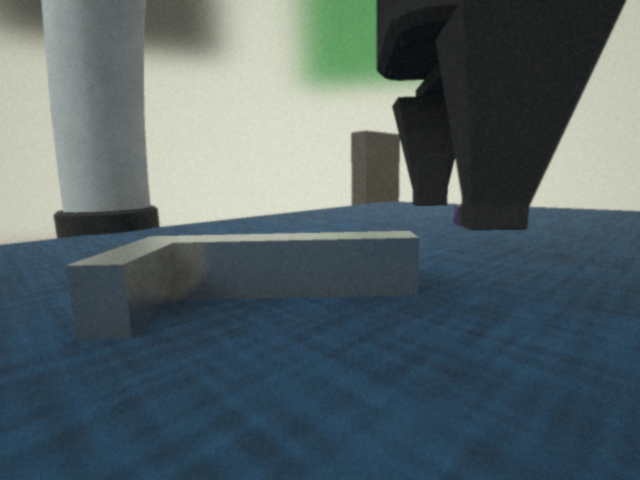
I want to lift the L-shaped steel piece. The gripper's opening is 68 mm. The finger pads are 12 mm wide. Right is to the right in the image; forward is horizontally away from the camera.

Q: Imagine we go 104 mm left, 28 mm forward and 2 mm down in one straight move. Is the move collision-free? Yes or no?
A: Yes
